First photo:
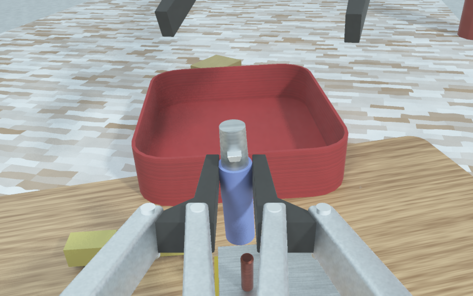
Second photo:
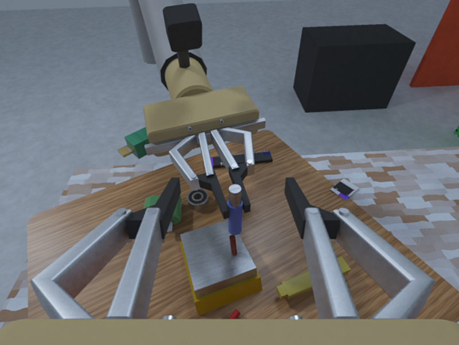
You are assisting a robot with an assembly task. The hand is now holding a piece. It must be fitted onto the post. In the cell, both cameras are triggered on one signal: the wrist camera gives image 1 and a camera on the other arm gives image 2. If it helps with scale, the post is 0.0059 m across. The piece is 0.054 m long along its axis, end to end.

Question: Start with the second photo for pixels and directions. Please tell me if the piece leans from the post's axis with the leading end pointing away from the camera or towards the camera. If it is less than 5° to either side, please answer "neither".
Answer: Away

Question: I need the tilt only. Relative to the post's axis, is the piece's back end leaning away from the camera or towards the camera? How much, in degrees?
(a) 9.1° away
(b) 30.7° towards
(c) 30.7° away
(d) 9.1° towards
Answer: d

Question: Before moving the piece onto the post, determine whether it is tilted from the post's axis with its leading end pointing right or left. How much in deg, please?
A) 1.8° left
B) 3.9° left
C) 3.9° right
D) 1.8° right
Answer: B

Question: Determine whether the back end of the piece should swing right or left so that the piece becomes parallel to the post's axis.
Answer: Left

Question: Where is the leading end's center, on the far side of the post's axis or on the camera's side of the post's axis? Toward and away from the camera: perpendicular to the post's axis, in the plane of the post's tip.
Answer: Camera's side

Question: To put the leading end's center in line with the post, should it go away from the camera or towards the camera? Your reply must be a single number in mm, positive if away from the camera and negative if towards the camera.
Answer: 3.0

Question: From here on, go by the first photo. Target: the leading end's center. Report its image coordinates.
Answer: (240, 235)

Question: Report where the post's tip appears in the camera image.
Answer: (247, 257)

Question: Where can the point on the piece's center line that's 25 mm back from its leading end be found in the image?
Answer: (236, 189)

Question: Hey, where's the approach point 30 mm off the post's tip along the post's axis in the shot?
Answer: (246, 215)

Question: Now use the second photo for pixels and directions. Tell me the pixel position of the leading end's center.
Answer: (235, 229)

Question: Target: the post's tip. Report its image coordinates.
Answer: (232, 236)

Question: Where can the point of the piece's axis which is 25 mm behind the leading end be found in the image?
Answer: (235, 212)

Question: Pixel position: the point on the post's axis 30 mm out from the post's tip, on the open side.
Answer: (229, 213)

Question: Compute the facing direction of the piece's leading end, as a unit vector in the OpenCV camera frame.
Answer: [0.01, 0.74, 0.67]

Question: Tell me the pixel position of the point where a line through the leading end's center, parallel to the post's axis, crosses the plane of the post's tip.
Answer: (236, 238)

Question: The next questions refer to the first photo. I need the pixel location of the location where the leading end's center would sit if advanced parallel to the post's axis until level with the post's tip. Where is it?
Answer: (240, 250)
